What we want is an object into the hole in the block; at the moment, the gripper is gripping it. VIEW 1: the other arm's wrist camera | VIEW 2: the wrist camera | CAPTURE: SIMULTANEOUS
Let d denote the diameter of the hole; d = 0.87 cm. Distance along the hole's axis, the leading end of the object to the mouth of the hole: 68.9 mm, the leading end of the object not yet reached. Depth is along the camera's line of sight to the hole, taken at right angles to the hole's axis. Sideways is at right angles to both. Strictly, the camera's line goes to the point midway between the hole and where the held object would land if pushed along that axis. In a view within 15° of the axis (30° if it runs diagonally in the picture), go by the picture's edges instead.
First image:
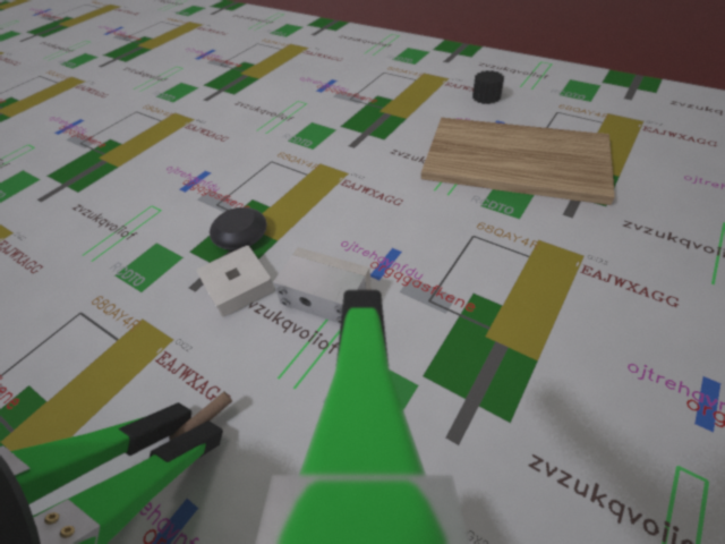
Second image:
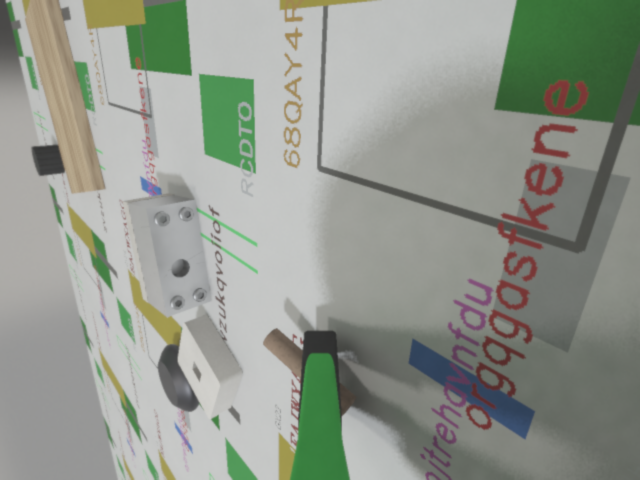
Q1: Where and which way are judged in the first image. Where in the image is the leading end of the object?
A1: (228, 396)

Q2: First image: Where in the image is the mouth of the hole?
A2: (305, 301)

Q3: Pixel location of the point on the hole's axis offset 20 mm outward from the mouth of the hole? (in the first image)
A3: (288, 327)

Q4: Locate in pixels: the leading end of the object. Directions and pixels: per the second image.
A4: (270, 336)

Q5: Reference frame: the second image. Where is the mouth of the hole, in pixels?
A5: (180, 268)

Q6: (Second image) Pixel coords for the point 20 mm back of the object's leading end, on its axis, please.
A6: (315, 376)

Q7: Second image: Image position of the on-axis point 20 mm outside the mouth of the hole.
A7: (200, 278)

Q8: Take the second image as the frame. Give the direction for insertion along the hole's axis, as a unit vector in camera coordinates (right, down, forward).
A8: [-0.66, -0.17, 0.73]

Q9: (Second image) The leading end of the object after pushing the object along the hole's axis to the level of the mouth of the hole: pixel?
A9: (184, 285)

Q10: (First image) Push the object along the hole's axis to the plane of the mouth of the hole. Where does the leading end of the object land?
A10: (293, 298)

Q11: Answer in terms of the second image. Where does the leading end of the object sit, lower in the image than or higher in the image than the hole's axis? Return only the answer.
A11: lower

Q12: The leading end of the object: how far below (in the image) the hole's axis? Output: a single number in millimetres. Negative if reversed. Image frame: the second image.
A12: +6

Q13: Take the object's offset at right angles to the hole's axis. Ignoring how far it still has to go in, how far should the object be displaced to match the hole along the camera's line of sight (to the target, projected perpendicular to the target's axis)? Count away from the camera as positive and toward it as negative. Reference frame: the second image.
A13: -6 mm

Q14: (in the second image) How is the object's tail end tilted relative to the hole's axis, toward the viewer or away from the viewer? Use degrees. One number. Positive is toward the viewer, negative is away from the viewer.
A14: -27

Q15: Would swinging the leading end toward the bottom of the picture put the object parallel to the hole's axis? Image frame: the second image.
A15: yes

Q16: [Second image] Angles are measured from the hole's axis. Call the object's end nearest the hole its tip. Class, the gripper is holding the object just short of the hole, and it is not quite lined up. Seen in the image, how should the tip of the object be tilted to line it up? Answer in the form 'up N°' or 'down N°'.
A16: down 11°

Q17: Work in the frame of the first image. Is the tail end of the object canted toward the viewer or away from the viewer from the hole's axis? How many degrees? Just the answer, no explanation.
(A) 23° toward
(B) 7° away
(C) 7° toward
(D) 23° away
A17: D
